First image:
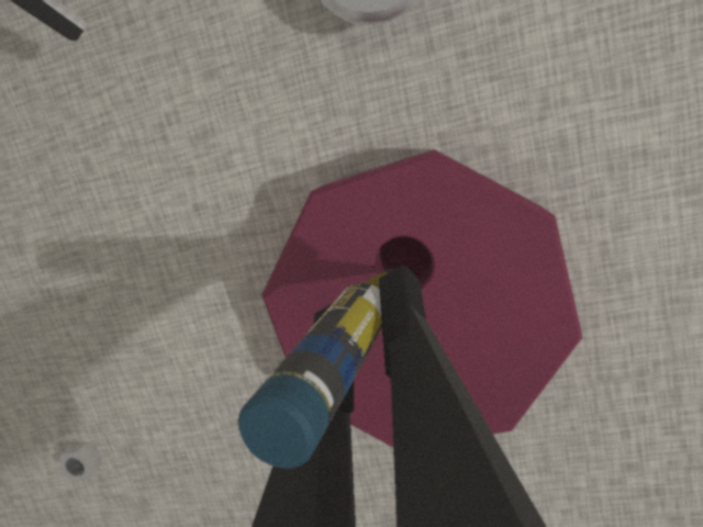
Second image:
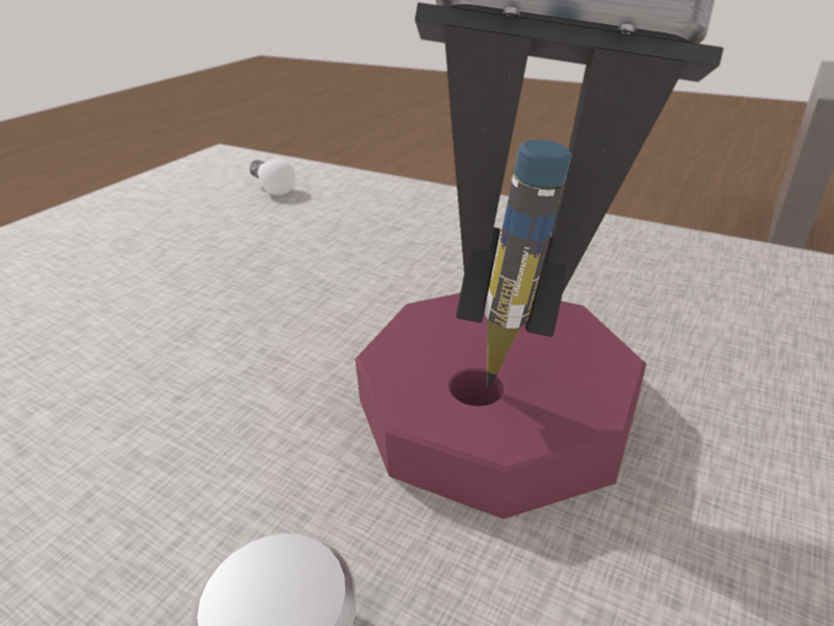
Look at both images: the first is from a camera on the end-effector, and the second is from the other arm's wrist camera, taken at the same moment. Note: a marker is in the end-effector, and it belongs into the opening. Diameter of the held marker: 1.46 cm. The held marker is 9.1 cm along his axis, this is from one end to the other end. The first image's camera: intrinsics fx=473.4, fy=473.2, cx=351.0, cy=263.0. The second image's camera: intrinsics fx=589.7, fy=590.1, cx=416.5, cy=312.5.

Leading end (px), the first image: [390, 270]
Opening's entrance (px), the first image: [403, 265]
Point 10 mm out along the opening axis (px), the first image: [401, 273]
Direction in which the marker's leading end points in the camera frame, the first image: [0.30, -0.30, 0.91]
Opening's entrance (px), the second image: [477, 386]
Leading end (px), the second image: [488, 386]
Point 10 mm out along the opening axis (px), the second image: [477, 365]
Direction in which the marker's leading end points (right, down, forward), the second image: [-0.10, 0.80, 0.60]
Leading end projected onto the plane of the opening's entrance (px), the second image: [488, 389]
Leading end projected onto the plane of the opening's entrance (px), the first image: [390, 269]
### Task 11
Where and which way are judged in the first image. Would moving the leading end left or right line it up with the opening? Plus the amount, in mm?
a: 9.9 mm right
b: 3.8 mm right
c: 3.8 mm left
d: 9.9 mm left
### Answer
b
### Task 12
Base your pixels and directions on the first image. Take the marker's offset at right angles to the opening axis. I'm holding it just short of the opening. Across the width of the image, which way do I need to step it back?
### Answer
To the right.
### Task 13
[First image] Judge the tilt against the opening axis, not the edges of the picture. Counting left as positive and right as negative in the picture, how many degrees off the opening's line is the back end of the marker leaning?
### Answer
7°
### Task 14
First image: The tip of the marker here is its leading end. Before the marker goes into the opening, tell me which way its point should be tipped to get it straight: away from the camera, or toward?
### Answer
Away
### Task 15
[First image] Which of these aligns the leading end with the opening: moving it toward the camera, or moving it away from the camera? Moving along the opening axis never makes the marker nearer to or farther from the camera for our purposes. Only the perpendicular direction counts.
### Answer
Toward
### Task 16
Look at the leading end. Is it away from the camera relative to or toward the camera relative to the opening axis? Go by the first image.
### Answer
Away
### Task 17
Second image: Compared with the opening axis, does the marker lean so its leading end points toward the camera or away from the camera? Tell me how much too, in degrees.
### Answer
Away, 3°
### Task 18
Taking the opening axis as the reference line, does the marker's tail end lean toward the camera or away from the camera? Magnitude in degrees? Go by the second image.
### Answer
Toward, 3°
